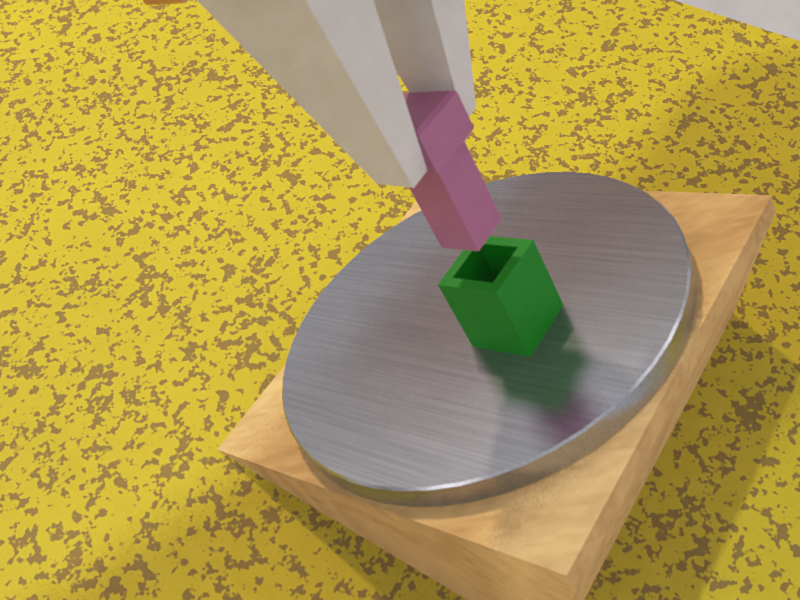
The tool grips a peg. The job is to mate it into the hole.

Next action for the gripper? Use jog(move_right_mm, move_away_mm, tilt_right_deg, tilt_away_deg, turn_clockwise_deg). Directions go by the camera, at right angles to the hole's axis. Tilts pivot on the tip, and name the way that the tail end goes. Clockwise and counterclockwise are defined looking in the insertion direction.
jog(-0.4, -0.2, 0, 0, 0)
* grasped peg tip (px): (472, 235)
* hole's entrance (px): (485, 262)
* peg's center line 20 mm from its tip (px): (442, 176)
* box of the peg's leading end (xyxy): [446, 220, 499, 251]
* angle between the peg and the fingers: 4°
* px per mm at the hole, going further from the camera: 2.2
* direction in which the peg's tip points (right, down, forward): [0.42, 0.70, 0.57]
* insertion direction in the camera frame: [0.42, 0.70, 0.57]
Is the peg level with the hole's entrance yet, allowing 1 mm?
no
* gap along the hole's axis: 9.3 mm
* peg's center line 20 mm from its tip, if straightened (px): (442, 176)
